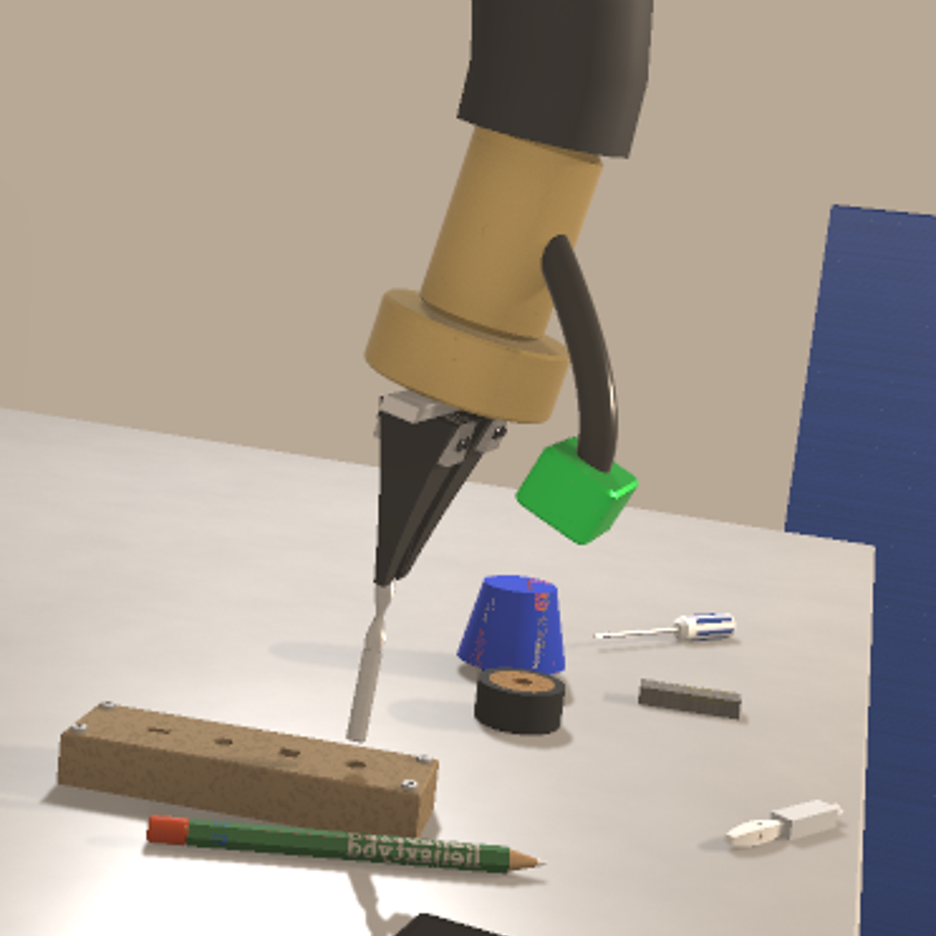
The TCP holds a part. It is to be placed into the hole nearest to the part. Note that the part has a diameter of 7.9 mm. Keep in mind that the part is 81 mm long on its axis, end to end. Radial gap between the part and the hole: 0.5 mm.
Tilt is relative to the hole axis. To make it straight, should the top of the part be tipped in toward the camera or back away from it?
It should be tipped 12 degrees in toward the camera.

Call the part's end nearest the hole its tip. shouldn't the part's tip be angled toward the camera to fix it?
no

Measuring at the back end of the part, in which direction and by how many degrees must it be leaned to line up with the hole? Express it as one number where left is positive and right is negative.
+5°

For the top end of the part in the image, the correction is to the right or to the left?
left

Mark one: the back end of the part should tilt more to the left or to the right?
left
